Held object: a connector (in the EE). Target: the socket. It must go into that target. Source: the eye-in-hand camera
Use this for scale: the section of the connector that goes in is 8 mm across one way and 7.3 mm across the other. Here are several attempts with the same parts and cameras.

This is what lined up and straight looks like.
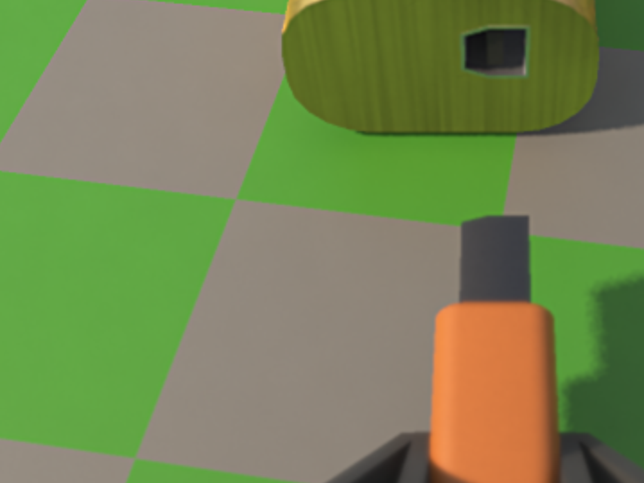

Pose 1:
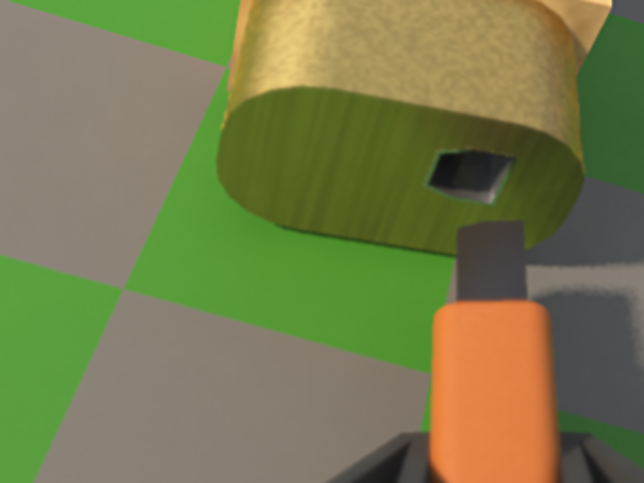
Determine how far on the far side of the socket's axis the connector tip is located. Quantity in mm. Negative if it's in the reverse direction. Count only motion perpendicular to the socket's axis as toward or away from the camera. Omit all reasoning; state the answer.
3.7
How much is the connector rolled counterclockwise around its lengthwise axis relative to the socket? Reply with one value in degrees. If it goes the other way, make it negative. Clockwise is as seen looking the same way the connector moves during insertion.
16

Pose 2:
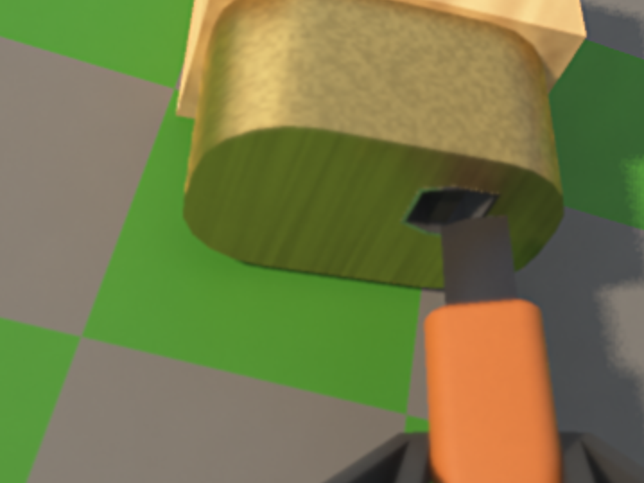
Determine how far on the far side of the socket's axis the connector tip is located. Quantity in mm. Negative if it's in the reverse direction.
2.2
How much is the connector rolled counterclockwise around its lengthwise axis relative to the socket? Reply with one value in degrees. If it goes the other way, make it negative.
22

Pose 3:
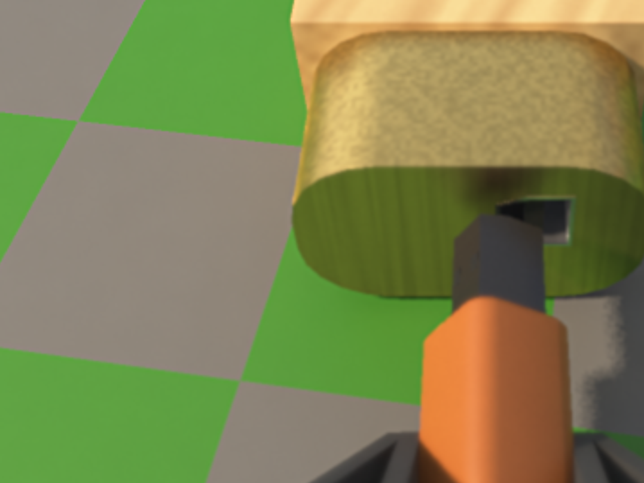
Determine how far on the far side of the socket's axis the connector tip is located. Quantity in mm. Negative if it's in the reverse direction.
-1.8
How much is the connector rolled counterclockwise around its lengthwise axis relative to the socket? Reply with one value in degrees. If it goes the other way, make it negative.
-32

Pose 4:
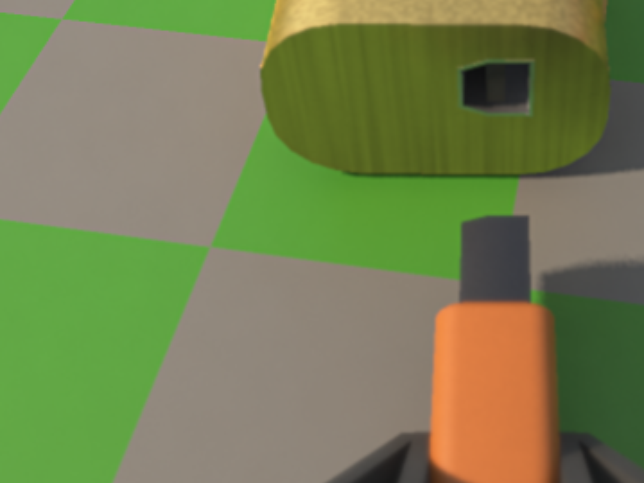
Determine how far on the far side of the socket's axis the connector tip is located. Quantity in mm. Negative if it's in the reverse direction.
6.3
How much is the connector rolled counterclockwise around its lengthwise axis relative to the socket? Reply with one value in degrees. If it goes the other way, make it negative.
0

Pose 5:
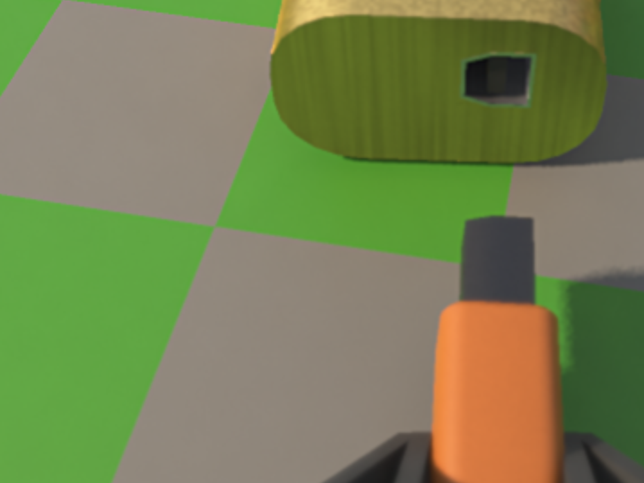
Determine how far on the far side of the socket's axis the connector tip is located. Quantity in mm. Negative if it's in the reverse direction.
3.1
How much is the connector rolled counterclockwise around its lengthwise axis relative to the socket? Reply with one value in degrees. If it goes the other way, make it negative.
-3
